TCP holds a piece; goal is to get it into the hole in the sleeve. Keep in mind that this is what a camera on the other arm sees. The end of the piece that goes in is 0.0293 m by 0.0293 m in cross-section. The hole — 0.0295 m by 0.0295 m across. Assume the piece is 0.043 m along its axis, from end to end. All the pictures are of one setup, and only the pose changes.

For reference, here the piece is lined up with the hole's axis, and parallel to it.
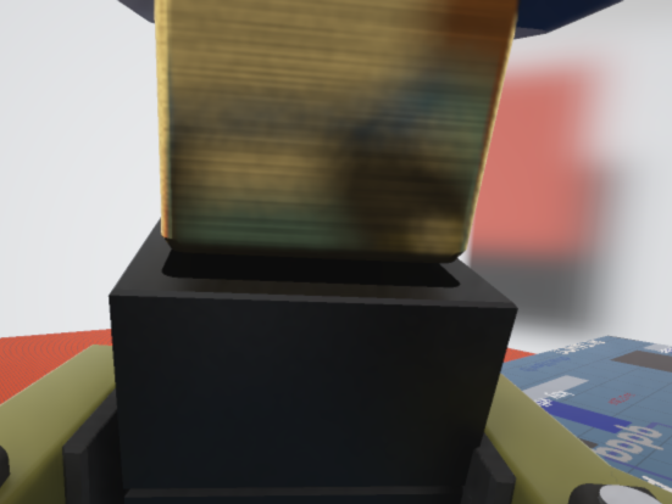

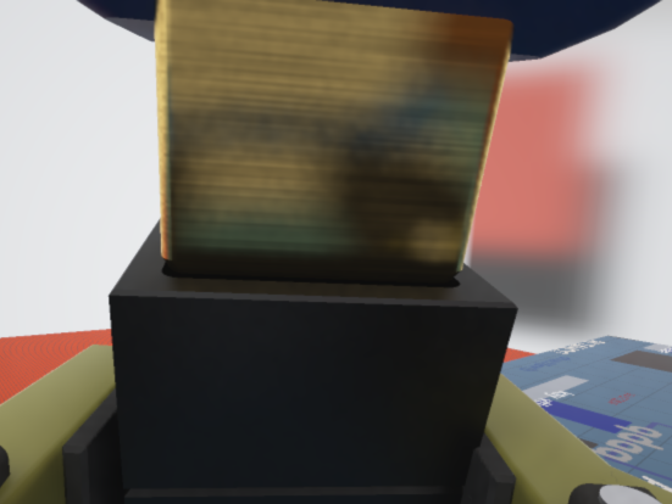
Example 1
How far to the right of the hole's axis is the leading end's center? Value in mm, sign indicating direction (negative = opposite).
0.0
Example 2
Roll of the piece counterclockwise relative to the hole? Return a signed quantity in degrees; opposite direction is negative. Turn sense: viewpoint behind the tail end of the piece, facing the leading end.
0
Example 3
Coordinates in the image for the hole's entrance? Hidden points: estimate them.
(301, 238)
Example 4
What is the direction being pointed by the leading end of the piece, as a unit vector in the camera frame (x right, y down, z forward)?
[-0.07, 0.92, 0.38]
